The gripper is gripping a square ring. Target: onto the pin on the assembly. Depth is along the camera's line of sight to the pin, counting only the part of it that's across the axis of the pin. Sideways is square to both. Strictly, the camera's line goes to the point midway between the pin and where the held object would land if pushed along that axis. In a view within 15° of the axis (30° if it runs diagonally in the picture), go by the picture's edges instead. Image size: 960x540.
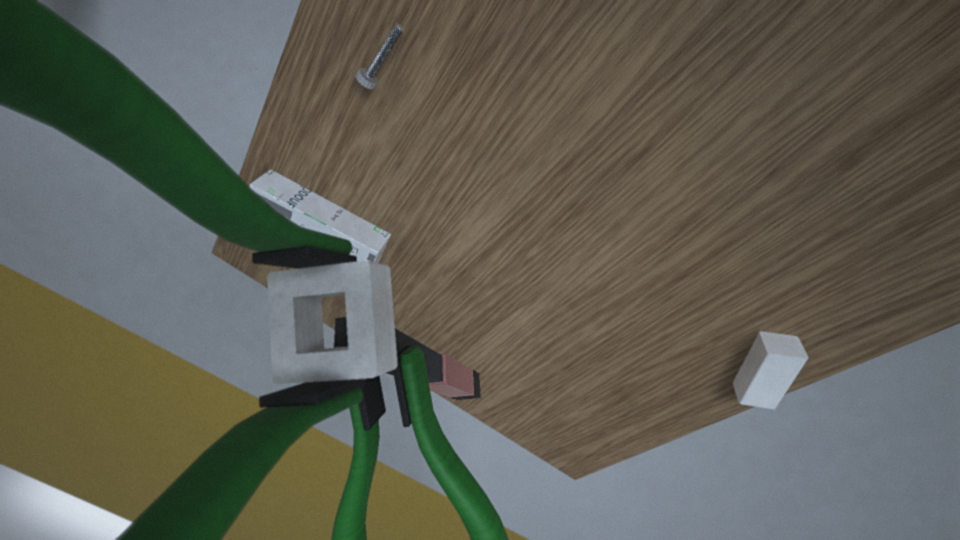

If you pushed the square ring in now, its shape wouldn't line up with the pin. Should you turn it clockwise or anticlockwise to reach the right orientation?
Turn it anticlockwise.

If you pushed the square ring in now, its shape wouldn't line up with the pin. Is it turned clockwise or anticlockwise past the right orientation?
It's turned clockwise past it.

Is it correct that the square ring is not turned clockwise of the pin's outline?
No

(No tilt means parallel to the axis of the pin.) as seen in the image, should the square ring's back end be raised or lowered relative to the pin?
it should be raised.

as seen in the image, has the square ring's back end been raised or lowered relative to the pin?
it's been lowered.

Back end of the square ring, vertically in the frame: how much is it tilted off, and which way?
15°, down

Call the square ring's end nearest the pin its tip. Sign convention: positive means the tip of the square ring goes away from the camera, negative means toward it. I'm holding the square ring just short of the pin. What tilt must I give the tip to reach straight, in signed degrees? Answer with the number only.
-9

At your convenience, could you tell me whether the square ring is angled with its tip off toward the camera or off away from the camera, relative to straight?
Away

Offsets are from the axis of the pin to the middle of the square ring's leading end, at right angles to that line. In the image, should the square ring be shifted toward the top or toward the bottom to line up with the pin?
Toward the bottom

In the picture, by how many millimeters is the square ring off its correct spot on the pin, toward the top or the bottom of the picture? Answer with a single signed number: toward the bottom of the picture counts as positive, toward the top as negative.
-2.2 mm

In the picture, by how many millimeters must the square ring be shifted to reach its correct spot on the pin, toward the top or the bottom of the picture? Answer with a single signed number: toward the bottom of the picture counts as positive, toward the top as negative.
+2.2 mm
